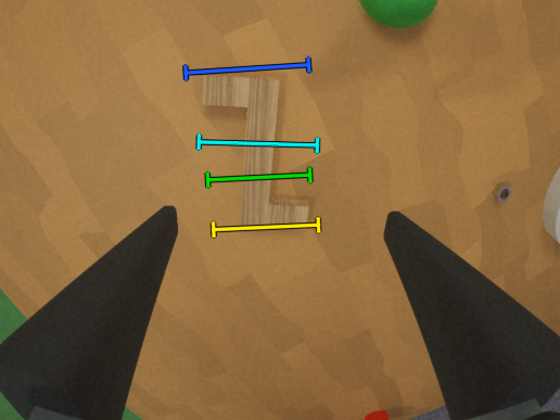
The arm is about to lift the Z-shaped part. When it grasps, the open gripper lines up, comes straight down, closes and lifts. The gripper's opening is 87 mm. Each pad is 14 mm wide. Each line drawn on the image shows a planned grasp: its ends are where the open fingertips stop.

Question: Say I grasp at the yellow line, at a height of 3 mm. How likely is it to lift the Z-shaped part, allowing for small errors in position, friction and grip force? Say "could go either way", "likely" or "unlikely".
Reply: unlikely
